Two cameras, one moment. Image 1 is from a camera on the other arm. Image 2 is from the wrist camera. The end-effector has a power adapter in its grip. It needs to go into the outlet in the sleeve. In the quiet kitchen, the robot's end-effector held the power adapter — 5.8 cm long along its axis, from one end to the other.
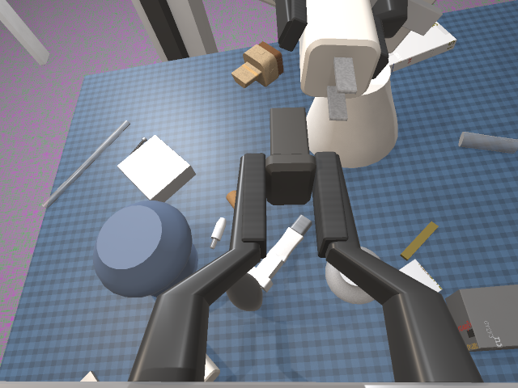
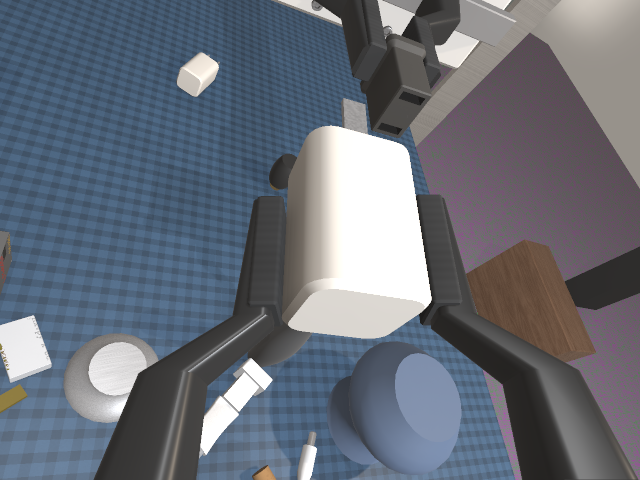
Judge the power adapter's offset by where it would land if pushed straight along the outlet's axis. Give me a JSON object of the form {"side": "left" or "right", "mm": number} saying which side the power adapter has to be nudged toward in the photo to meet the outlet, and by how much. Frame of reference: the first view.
{"side": "left", "mm": 19.1}

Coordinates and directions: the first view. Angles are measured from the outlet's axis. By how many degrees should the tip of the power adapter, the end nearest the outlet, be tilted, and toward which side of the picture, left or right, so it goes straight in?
2° to the right

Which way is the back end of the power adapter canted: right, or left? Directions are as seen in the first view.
It's canted right.

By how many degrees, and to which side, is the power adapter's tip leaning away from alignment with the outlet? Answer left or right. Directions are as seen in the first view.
2 degrees, left
